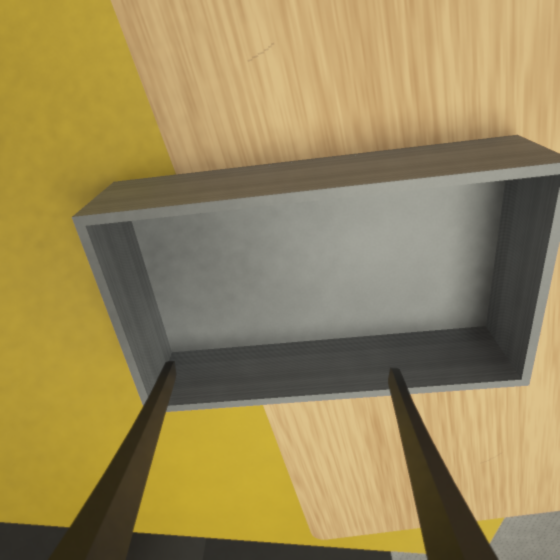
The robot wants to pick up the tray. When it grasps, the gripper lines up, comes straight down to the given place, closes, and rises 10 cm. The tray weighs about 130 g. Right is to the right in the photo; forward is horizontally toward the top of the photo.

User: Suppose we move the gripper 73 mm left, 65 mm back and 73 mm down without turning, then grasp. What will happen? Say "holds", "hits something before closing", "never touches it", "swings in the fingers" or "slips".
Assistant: hits something before closing

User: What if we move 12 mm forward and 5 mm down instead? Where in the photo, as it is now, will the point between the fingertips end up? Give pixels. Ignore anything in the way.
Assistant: (282, 331)

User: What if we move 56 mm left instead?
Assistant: (108, 368)
